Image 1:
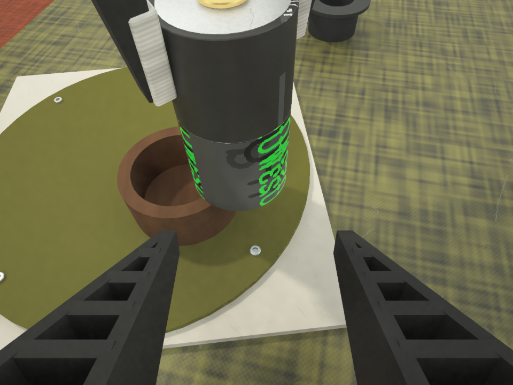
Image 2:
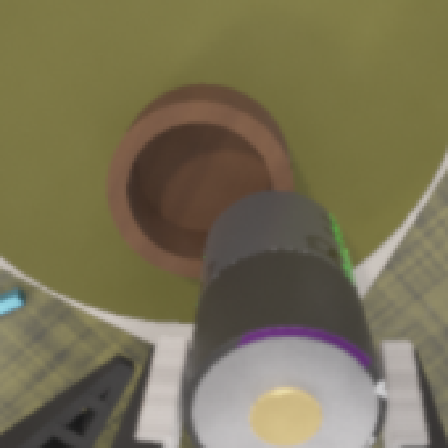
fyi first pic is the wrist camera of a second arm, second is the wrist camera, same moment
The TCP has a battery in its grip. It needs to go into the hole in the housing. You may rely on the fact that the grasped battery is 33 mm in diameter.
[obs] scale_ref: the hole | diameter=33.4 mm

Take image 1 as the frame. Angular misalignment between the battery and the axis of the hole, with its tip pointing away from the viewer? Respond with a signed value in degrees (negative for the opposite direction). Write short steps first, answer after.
If it were straight, the battery would be seen about 39° from end-on
It's seen about 39° from end-on
Its rear end leans 39 - 39 = 0°
Final answer: 0
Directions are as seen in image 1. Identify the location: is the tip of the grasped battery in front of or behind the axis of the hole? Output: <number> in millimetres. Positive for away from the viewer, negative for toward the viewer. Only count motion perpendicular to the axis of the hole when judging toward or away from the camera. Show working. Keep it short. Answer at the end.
Image 1: tip at [240, 172], hole at [176, 167]
Image 2: tip at [275, 256], hole at [199, 193]
Let g be the gap along the axis, d the offset away from image 1's camera, and s the offset to the right in image 1
s ≈ 21.7 mm
In image 1 it looks -8.0 mm out along the axis: 0.66 g + 0.74 d - 0.09 s = -8.0
In image 2 it looks 10.8 mm out along the axis: 0.35 g - 0.93 d + 0.14 s = 10.8
Solving: g = 0.1 mm, d = -8.3 mm
Final answer: -8.3
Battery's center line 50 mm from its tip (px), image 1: [227, 43]
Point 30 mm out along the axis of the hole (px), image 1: [155, 102]
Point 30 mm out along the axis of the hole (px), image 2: [188, 248]
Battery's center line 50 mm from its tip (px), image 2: [283, 377]
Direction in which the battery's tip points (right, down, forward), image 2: [0.02, -0.30, 0.95]
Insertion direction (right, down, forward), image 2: [0.02, -0.30, 0.95]
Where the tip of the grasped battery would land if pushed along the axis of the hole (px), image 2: [275, 255]
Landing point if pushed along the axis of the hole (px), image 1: [240, 173]
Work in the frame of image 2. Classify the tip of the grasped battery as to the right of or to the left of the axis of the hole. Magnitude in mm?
Right, 18.1 mm
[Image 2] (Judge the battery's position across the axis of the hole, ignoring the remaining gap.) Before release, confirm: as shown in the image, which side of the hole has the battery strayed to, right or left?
Right
